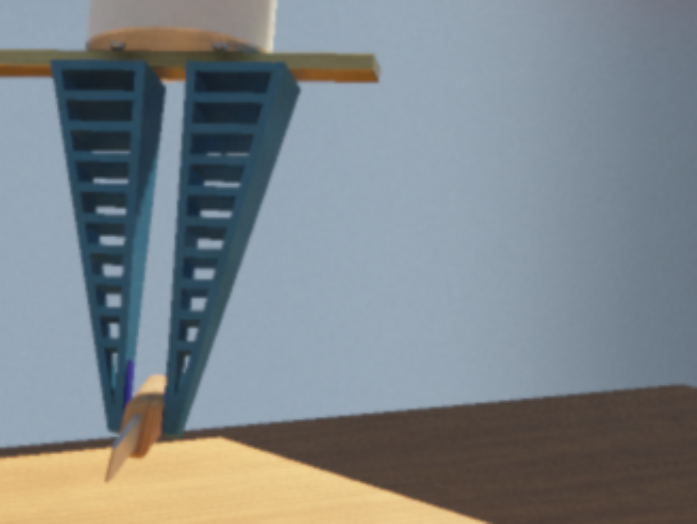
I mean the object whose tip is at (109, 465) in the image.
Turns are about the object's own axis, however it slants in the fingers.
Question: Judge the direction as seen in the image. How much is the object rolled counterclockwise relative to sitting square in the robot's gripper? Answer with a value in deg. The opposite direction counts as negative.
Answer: -12
